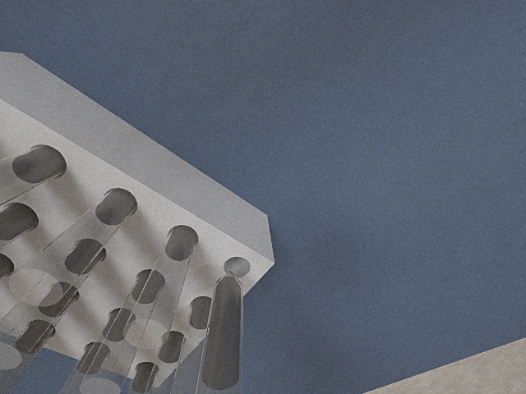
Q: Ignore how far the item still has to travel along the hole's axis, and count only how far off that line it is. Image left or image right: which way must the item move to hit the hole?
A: Image right
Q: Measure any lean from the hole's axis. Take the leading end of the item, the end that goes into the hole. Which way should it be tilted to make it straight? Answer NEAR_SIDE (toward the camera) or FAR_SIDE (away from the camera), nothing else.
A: NEAR_SIDE
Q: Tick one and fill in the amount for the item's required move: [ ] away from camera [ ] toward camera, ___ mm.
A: Away from camera, 2 mm
